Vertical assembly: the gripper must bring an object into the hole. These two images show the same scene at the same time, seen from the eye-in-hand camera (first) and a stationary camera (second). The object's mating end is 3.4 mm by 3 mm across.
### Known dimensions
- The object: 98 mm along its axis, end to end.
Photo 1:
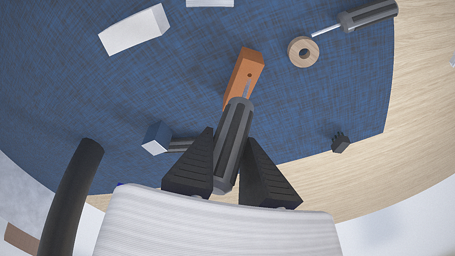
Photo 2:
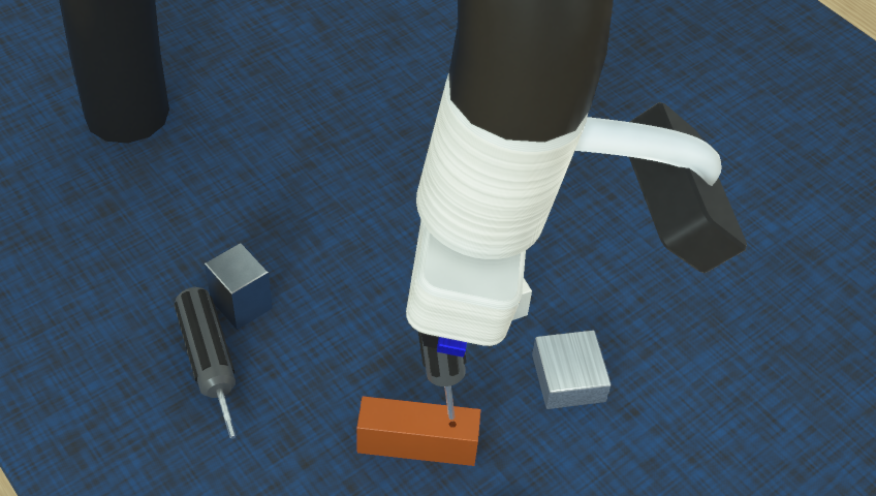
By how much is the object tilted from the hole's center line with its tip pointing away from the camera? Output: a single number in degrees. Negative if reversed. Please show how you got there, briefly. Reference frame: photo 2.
If it were straight, the object would be seen about 31° from end-on
It's seen about 43° from end-on
Its back end leans 43 - 31 = 12° farther from the camera, so its tip points closer to the camera
Answer: -12
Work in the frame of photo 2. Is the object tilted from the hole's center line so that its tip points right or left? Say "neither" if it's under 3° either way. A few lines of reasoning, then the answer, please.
Tip at [451, 417]
30 mm back along its center line: [446, 376]
If it were straight, that would be at [455, 386]
The difference has a component of 9.7 px left
At about 2.01 px/mm, that's 9.7 / 2.01 = 4.8 mm
Its back end leans asin(4.8 / 30) = 9° that way, so its tip points right
Answer: right
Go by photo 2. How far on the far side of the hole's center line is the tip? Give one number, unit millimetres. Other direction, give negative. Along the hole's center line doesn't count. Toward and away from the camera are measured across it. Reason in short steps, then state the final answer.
Photo 2: tip at [451, 417], hole at [452, 424]
Photo 1: tip at [249, 79], hole at [249, 75]
Let g be the gap along the axis, d the offset away from photo 2's camera, and s the offset to the right in photo 2
s ≈ -0.9 mm
In photo 2 it looks 3.1 mm out along the axis: 0.51 g + 0.86 d = 3.1
In photo 1 it looks 3.7 mm out along the axis: 0.51 g - 0.37 d - 0.77 s = 3.7
Solving: g = 6.0 mm, d = 0.1 mm
Answer: +0.1
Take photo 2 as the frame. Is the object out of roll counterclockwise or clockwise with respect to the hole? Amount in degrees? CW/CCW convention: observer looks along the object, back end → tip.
Can't tell exactly from this view: somewhere between 17° clockwise and 25° counterclockwise. I'd look again from closer, or from another side.
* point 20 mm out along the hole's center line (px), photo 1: [250, 88]
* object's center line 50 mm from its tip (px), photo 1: [235, 123]
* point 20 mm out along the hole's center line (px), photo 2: [455, 403]
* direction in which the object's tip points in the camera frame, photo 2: [0.09, 0.77, 0.63]
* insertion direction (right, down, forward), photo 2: [-0.05, 0.63, 0.78]
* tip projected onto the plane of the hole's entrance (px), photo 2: [451, 423]
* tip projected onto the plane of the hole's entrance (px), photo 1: [249, 76]
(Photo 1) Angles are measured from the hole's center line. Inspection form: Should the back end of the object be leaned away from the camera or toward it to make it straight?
The back end should be leaned 4° toward the camera.
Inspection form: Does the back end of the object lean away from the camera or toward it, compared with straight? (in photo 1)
The back end leans 4° away from the camera.
